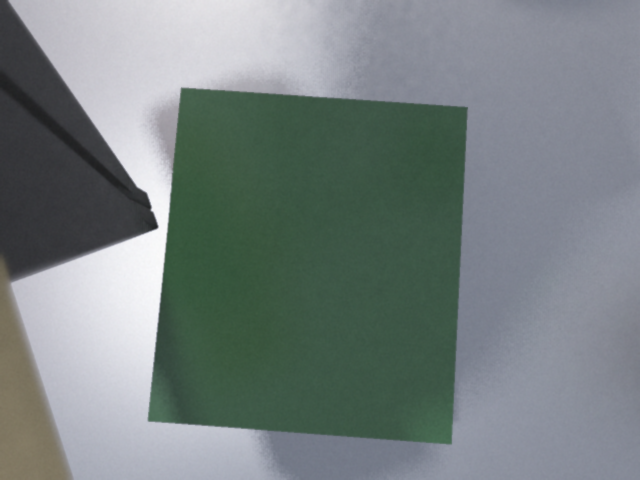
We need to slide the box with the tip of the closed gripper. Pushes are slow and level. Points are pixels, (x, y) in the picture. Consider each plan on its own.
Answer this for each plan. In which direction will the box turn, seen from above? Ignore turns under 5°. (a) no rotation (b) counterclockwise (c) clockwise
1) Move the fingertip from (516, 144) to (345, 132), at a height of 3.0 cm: b
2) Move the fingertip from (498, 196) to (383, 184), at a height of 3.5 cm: b
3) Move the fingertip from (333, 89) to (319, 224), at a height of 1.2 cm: a
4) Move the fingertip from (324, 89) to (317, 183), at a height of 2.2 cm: a
